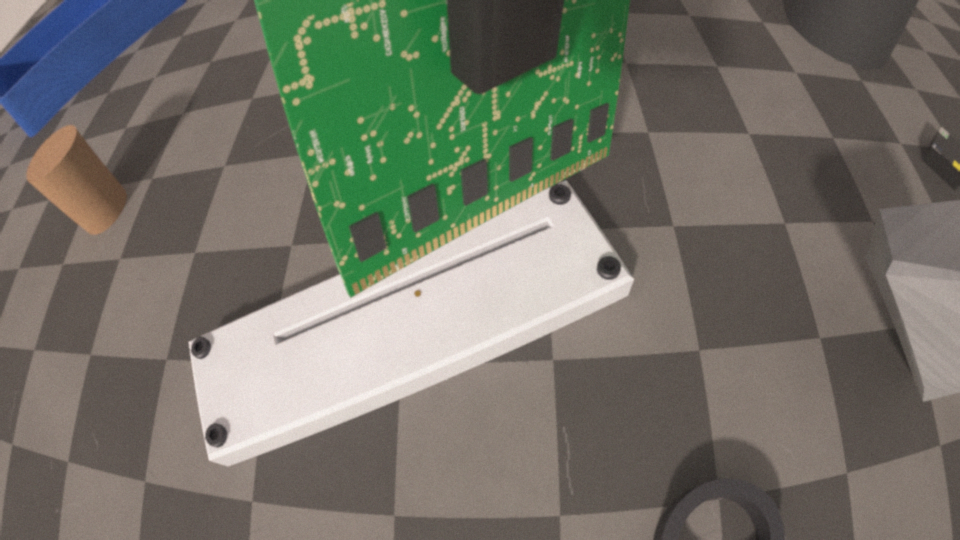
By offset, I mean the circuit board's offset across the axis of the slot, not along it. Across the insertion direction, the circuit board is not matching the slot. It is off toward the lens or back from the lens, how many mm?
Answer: Back from the lens, 2.7 mm.

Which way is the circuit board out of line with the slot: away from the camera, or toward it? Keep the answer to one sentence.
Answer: It is out of line away from the camera.

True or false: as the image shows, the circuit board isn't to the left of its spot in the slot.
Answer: True

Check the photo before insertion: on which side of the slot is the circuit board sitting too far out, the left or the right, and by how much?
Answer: The right, 26.4 mm

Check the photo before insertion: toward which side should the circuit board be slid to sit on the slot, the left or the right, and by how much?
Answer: The left, 26.4 mm

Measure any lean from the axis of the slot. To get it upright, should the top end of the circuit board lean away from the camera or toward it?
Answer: toward

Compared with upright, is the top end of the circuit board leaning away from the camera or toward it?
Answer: away

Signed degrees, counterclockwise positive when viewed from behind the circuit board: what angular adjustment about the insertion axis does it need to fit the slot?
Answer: -14

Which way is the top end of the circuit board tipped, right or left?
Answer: It's tipped right.

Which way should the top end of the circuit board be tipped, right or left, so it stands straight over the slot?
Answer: It should be tipped left.

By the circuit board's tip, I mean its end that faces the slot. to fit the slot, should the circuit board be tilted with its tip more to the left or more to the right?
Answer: right
